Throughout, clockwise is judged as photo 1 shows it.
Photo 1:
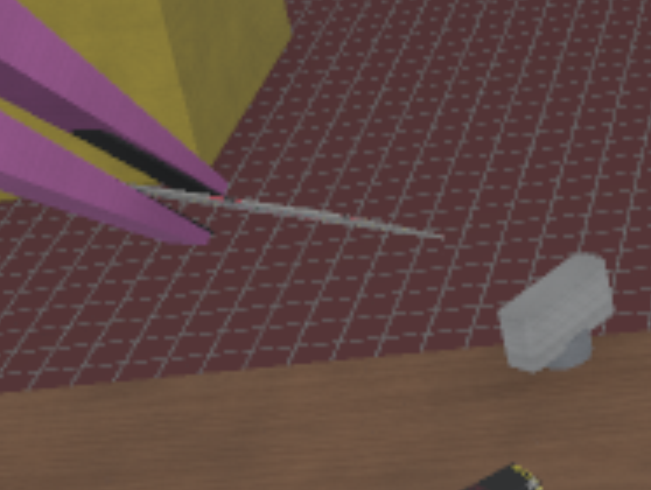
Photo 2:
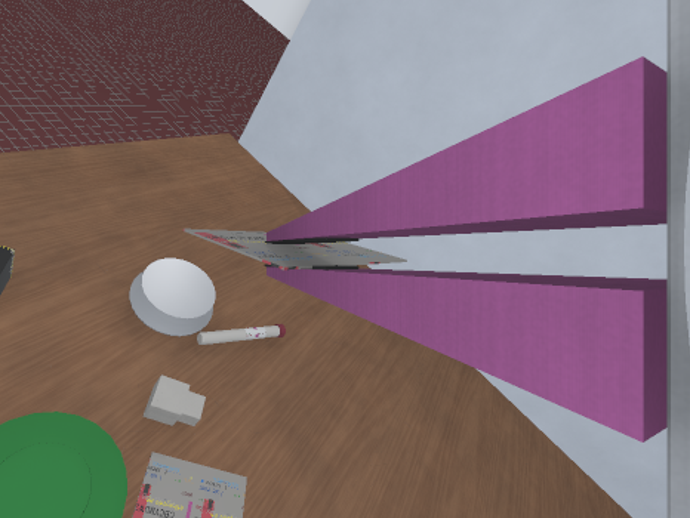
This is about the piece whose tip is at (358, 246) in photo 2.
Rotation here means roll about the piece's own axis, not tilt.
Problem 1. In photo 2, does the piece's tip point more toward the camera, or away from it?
Away
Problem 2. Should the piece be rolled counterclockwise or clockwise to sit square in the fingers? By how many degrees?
Clockwise, 15°
